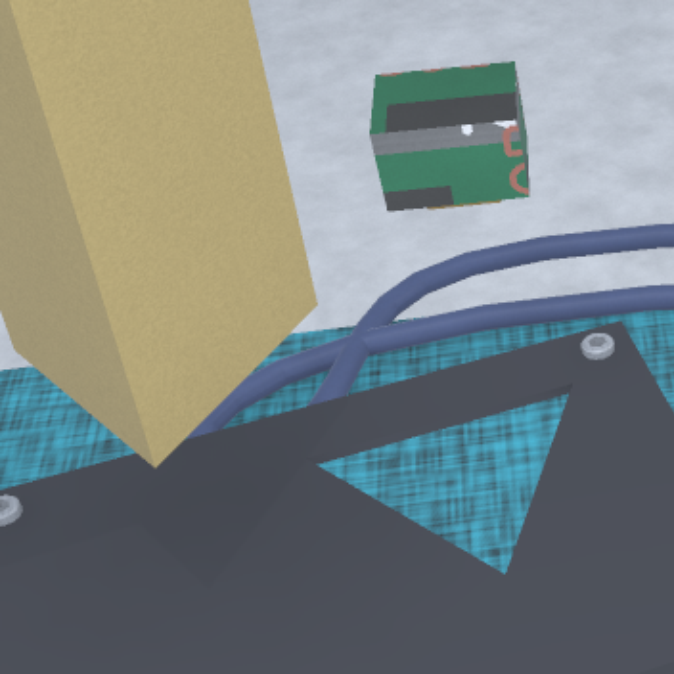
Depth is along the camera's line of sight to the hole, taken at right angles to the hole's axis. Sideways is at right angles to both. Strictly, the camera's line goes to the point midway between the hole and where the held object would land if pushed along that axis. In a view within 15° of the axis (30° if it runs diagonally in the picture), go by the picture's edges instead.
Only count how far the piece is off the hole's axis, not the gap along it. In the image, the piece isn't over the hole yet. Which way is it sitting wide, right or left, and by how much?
Left, 33.7 mm
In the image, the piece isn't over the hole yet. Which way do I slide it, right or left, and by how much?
Right, 33.7 mm
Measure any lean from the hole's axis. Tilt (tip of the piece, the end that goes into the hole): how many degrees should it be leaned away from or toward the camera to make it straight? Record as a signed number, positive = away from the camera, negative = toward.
5.9°
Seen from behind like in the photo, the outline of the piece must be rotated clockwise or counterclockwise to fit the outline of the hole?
counterclockwise
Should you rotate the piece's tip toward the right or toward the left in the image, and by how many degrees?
Toward the right, 2.6°
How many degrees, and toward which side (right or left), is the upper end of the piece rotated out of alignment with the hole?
2.6° to the right
